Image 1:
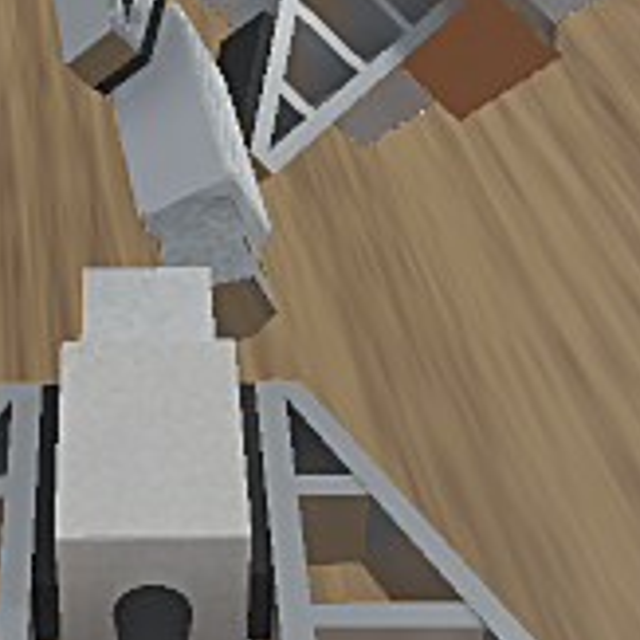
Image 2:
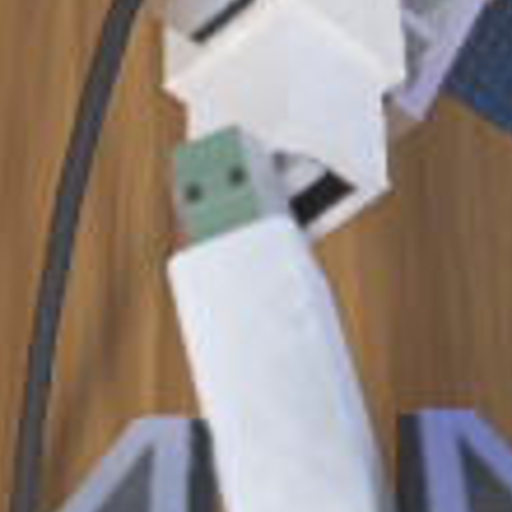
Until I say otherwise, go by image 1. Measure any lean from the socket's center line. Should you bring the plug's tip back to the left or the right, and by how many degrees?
The left, 7.3°
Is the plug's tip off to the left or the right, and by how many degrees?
The right, 7.3°
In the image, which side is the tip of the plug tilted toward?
Right
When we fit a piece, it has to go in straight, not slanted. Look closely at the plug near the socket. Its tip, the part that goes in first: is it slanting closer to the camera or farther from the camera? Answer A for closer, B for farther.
B
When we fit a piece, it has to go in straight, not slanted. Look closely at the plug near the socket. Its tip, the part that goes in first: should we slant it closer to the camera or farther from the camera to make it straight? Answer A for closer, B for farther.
A
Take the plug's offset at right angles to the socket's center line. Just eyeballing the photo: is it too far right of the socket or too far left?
It's too far right.
